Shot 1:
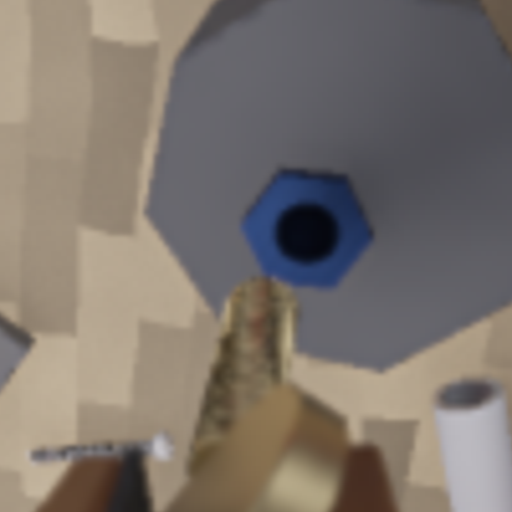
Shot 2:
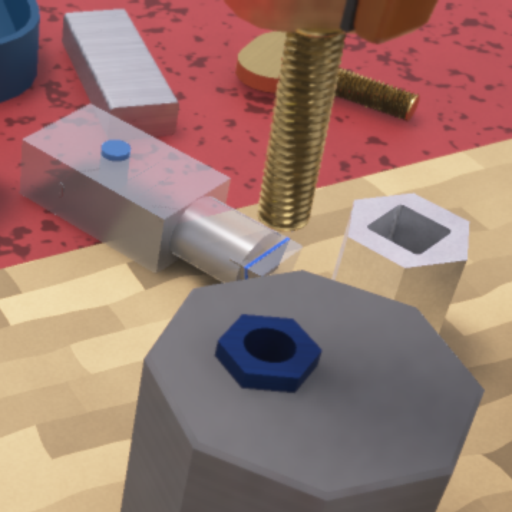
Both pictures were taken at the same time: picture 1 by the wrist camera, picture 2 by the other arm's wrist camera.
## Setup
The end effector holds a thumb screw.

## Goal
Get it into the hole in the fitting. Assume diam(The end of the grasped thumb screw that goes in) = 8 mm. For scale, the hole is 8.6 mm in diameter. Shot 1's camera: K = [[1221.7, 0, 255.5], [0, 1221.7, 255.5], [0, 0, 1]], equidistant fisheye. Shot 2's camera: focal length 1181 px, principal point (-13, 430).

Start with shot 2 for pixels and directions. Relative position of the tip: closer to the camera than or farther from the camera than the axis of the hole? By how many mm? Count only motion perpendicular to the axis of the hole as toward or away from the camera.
2.6 mm farther
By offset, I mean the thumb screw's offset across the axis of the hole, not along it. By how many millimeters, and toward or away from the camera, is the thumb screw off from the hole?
2.6 mm away from the camera.
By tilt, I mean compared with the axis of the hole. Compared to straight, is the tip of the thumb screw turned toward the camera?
No
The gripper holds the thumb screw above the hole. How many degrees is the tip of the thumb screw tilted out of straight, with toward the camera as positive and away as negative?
-2°
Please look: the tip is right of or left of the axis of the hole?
Left
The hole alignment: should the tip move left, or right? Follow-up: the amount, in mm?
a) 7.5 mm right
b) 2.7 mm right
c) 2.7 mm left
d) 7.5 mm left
b
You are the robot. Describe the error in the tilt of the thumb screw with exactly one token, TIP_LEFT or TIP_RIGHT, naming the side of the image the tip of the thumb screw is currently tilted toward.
TIP_RIGHT
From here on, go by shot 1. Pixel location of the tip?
(263, 307)
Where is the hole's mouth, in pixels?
(306, 233)
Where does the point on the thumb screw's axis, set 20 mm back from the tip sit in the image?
(244, 403)
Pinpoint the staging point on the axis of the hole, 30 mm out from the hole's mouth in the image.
(294, 336)
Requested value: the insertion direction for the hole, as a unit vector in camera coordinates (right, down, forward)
[0.08, -0.37, 0.92]
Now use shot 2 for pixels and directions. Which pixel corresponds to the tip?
(283, 217)
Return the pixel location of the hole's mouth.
(269, 345)
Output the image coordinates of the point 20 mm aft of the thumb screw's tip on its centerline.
(304, 98)
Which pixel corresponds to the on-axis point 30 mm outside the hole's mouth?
(309, 189)
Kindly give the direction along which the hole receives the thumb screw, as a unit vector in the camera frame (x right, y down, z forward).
[-0.02, 0.70, 0.72]
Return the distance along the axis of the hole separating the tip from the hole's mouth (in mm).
22.8
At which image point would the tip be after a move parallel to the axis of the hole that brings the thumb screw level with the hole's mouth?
(255, 331)
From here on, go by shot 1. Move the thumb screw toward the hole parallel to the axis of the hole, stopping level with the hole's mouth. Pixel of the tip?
(277, 233)
